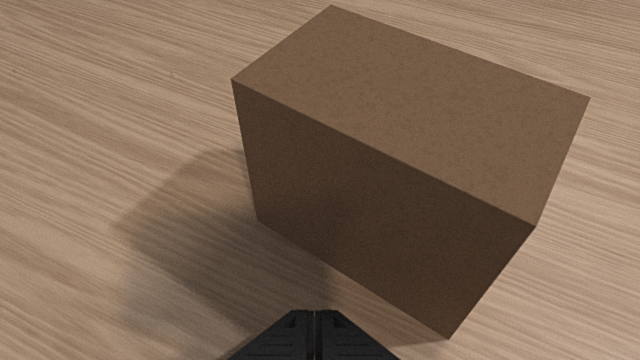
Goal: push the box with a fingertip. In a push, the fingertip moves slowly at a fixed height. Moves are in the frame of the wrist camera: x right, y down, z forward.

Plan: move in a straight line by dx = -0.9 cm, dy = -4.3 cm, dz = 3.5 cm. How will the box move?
It slides, and turns clockwise by about 20° (seen from above).

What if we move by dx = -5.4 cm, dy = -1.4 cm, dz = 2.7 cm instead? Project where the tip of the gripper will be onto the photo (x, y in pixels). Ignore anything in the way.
(171, 257)
